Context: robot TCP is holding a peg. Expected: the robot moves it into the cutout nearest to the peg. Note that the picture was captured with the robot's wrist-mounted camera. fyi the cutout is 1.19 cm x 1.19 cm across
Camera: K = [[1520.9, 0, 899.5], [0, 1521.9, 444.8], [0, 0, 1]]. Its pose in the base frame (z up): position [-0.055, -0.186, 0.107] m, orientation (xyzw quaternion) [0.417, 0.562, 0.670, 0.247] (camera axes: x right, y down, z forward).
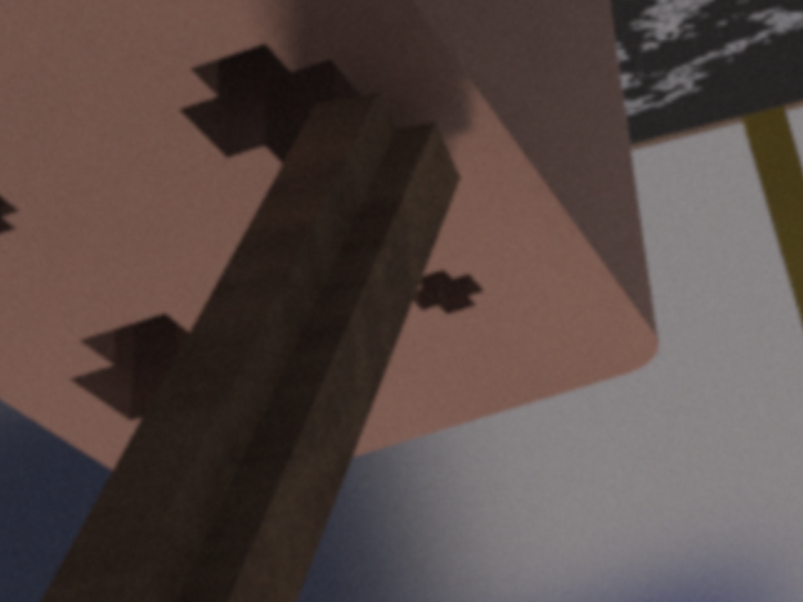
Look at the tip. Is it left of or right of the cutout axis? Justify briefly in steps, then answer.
Tip at x=379, y=162, cutout at x=277, y=109
Gap along the axis ≈ 2.3 mm
Pushed straight in, it lands at x=378, y=139
Its miss has a component of 100.4 px right
Scale that way ≈ 14.35 px/mm
Offset = 100.4 / 14.35 = 7.0 mm
Final answer: right

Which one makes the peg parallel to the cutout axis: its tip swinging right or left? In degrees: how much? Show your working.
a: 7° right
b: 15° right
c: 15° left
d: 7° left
Tip at x=379, y=162
30 mm back along its center line: x=256, y=425
If it were straight, that would be at x=392, y=511
The difference has a component of 134.0 px left
At about 16.92 px/mm, that's 134.0 / 16.92 = 7.9 mm
Its tail end leans asin(7.9 / 30) = 15° that way, so its tip points right
Final answer: c

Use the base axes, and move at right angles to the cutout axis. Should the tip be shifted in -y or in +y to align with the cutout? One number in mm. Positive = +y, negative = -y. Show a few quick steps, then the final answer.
Move right ≈ -7.0 mm, along [-0.21, 0.94, 0.26]
Move away from the camera ≈ -2.6 mm, along [0.90, 0.08, 0.43]
y: -7.0 × 0.94 + -2.6 × 0.08 = -6.8 mm
Final answer: -6.8

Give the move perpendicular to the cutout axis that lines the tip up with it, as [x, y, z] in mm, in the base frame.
[-0.9, -6.8, -2.9]

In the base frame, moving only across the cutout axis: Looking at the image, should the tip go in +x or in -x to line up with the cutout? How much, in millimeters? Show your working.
Move right ≈ -7.0 mm, along [-0.21, 0.94, 0.26]
Move away from the camera ≈ -2.6 mm, along [0.90, 0.08, 0.43]
x: -7.0 × -0.21 + -2.6 × 0.9 = -0.9 mm
Final answer: -x, 0.9 mm

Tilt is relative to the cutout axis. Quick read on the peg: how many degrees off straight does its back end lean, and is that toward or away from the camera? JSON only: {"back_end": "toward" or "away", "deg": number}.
{"back_end": "toward", "deg": 15}

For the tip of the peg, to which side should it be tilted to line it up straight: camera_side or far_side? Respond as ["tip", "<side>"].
["tip", "camera_side"]

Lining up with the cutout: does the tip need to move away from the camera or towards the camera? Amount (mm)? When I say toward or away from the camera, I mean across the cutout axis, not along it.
towards, 2.6 mm

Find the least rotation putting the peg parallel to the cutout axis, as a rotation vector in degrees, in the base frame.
[-17, 13, -3]

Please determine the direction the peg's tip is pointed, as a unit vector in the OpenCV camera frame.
[-0.01, -0.67, 0.74]

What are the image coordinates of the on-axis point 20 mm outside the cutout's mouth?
x=276, y=334

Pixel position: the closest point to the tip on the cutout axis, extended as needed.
x=277, y=134
